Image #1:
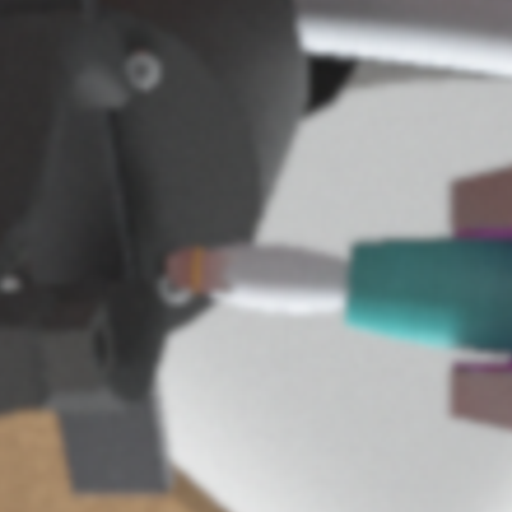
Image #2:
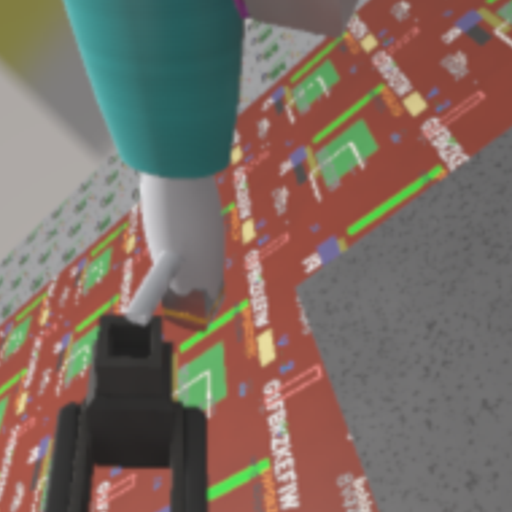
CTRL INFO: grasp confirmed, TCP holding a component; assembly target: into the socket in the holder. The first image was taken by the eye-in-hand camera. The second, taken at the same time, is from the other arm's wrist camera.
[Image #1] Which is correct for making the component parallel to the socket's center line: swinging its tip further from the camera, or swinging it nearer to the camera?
Further
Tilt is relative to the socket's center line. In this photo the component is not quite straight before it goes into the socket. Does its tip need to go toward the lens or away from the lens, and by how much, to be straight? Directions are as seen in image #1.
Away from the lens, 4°
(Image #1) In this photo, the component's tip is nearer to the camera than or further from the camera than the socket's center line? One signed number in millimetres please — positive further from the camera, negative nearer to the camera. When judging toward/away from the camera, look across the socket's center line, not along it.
0.3
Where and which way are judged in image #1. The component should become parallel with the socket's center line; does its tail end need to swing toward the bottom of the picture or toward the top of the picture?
Up
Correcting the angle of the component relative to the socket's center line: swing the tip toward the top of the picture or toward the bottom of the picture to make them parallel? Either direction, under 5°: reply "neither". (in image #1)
Down
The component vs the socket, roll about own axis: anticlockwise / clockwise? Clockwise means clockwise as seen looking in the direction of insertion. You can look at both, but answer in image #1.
Clockwise
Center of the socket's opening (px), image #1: (101, 345)
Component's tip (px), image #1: (169, 268)
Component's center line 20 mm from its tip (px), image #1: (344, 283)
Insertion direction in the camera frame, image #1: [-0.96, 0.04, 0.28]
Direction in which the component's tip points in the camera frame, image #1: [-0.97, -0.09, 0.22]
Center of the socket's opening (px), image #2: (129, 340)
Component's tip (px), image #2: (197, 321)
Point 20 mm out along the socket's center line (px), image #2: (122, 206)
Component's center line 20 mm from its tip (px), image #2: (174, 159)
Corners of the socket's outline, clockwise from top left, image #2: (110, 323), (151, 324), (150, 357), (106, 356)
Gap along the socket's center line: 8.3 mm
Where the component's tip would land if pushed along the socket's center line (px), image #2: (193, 368)
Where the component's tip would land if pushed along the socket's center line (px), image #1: (98, 271)
